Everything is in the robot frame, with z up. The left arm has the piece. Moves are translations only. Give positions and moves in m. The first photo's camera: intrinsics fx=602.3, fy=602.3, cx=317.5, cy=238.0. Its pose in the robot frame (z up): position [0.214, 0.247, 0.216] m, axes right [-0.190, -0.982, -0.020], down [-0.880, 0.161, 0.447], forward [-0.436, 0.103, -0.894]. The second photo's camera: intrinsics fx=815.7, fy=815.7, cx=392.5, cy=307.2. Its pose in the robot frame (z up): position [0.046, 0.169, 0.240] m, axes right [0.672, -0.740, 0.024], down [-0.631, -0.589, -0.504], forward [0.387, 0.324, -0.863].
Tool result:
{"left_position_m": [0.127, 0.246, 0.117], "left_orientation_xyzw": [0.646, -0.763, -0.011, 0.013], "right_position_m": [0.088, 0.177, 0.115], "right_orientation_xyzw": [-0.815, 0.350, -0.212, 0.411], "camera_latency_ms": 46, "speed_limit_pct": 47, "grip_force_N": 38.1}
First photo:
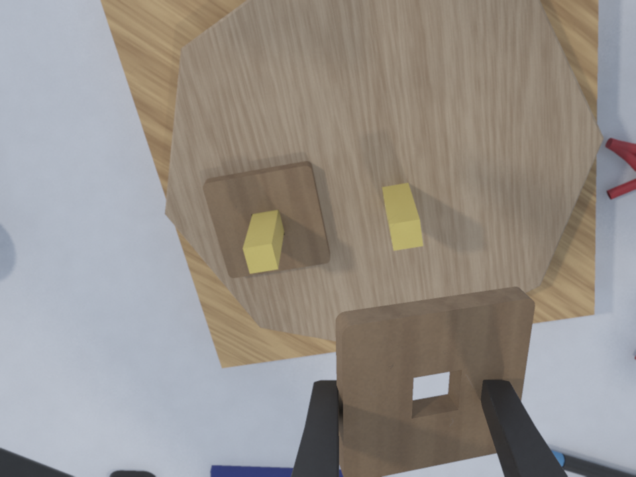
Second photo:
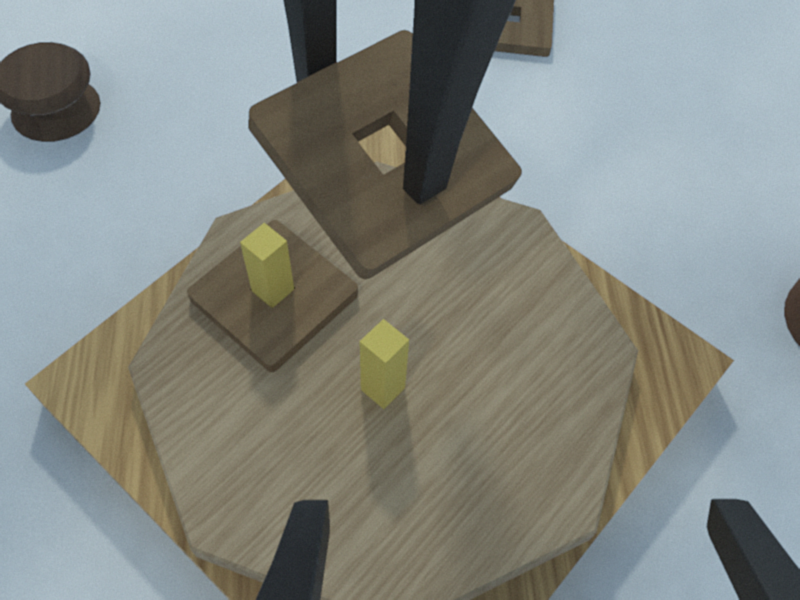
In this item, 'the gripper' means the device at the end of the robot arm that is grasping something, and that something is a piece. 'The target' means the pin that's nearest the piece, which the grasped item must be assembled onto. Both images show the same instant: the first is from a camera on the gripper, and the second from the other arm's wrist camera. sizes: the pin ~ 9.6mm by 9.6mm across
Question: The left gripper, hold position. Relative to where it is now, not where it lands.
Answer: [0.000, 0.000, 0.000]

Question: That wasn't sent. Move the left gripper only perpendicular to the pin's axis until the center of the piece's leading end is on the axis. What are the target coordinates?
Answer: [0.125, 0.243, 0.117]
